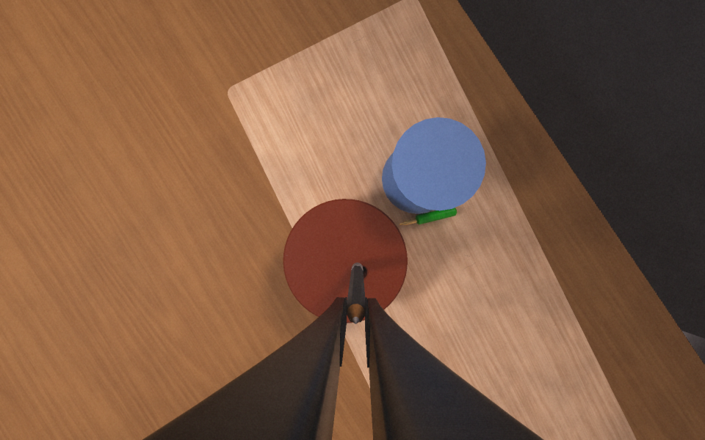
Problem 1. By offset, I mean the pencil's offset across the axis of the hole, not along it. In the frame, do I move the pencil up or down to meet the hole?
down
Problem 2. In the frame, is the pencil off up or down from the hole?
up
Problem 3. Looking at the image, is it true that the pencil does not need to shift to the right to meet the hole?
No
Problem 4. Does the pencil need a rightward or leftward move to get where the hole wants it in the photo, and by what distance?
Rightward, 2.7 mm
